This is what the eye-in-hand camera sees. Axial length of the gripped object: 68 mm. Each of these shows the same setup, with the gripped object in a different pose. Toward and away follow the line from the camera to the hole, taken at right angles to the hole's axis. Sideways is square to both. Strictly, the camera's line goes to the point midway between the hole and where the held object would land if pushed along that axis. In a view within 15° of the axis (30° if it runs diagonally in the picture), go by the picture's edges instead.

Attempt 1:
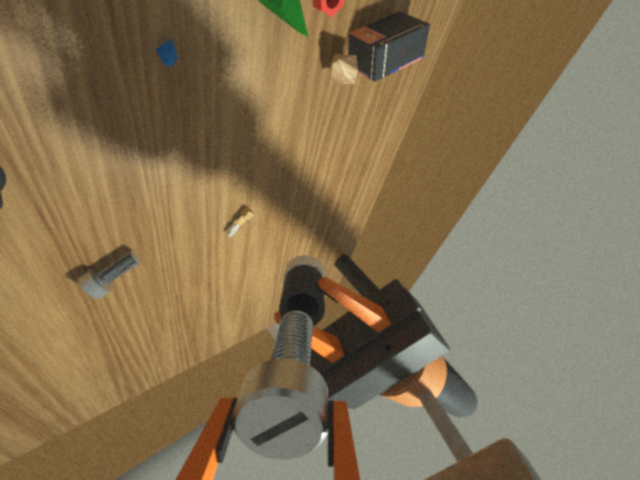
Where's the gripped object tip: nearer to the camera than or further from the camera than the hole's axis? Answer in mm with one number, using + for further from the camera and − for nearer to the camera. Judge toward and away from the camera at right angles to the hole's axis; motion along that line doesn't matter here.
+3.4
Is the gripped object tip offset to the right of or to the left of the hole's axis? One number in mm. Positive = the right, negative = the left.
-2.3
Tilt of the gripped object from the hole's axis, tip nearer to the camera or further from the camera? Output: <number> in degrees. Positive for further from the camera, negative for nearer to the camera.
-1.3

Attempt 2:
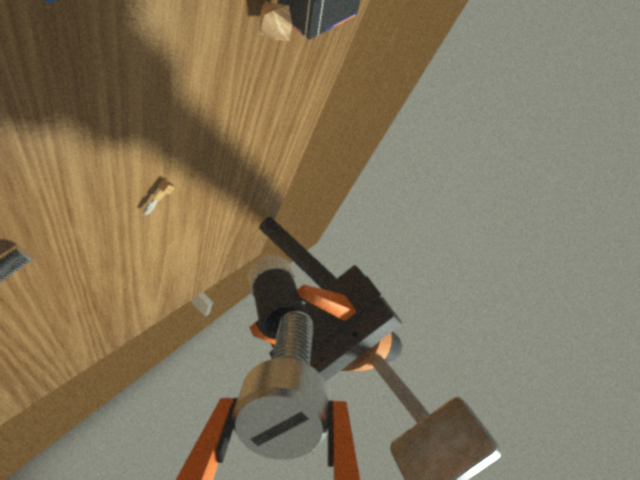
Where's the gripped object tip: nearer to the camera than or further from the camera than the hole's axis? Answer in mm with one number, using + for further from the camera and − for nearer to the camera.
+1.6
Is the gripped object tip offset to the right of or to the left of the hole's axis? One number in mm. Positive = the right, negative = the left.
+6.9
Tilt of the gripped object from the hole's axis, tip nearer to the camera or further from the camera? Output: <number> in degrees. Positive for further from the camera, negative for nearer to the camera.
+12.3

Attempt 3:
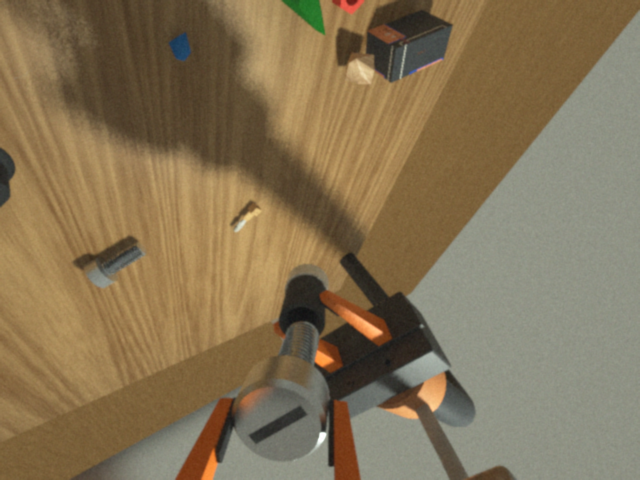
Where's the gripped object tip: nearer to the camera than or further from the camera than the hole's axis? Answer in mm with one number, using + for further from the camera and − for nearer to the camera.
+4.6
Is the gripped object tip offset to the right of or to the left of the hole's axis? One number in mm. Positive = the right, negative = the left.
+1.9
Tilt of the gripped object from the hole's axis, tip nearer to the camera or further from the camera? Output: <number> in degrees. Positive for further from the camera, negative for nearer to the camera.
+7.7

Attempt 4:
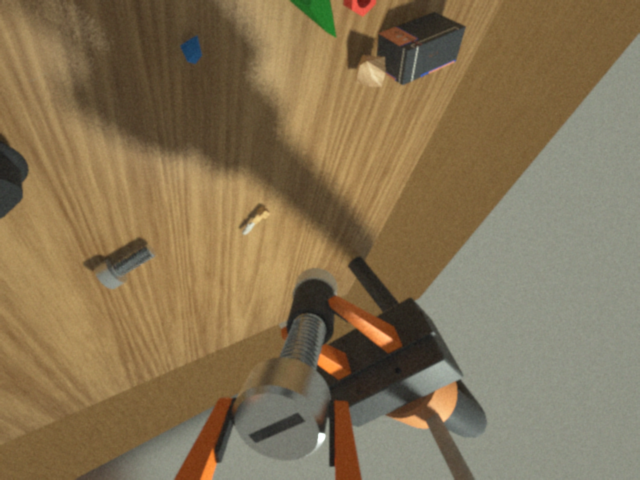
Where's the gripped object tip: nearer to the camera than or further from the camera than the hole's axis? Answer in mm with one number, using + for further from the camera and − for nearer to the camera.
-2.0
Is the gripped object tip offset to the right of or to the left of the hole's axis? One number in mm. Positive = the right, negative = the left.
-0.3
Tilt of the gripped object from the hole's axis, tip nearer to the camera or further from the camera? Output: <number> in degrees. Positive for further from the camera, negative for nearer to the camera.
+0.3

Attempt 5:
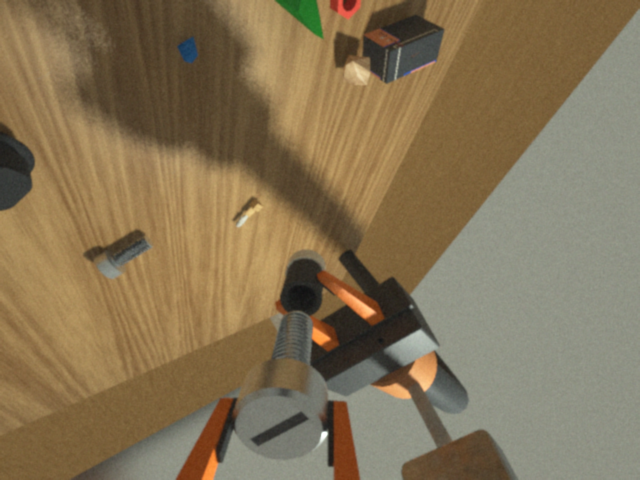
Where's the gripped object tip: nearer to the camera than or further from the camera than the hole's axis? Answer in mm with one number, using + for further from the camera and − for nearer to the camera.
0.0
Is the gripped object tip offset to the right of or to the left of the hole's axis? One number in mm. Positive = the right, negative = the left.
0.0
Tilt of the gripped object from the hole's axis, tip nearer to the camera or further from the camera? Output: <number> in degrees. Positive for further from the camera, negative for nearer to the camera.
0.0

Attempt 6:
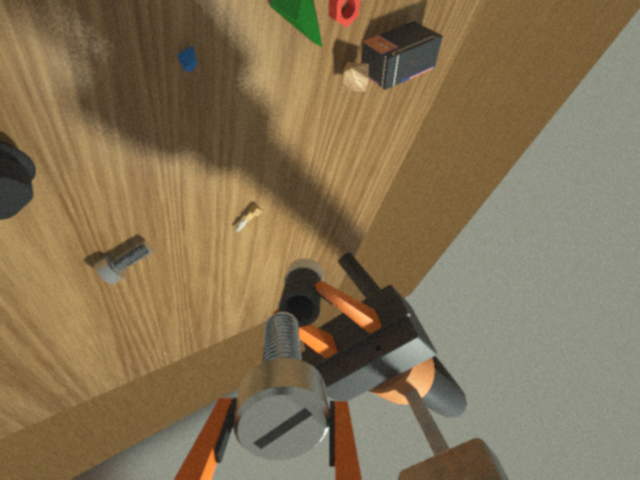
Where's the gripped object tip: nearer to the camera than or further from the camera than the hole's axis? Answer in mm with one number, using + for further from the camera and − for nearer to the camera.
-5.6
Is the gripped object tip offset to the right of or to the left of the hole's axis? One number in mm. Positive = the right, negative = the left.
-8.6
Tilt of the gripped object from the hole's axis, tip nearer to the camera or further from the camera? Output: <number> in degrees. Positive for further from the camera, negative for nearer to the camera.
+2.5

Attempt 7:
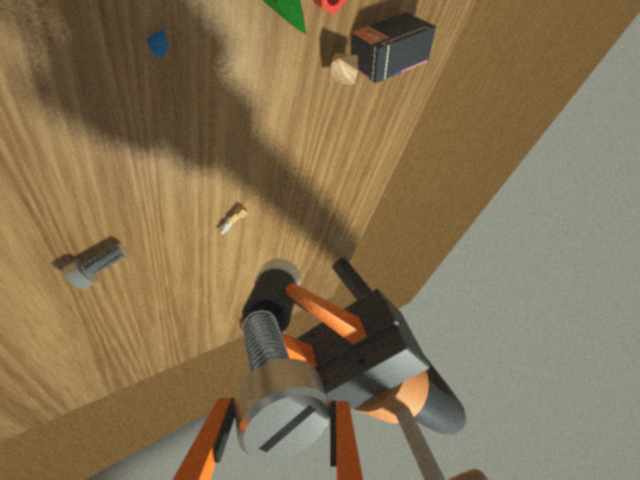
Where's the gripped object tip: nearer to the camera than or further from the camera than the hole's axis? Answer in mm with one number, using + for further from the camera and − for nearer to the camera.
+3.5
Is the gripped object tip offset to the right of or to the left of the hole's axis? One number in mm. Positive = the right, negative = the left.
-2.2

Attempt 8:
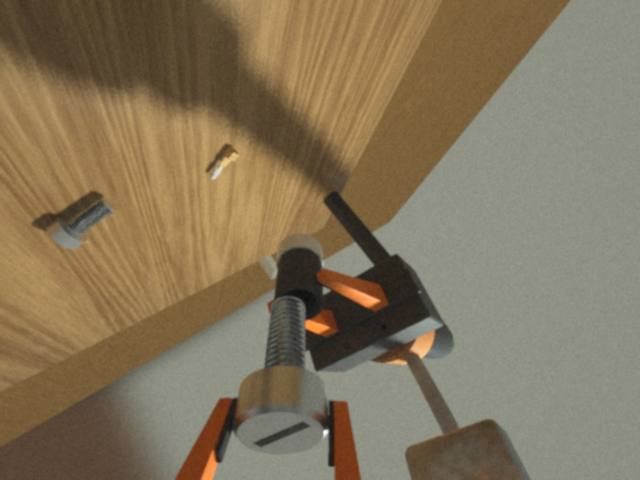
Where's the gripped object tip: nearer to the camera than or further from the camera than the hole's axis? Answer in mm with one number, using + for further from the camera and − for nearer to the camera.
+2.0
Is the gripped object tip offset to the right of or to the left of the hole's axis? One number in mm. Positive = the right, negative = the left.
-5.8
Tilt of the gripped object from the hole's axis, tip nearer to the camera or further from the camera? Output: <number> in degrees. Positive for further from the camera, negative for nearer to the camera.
-0.4
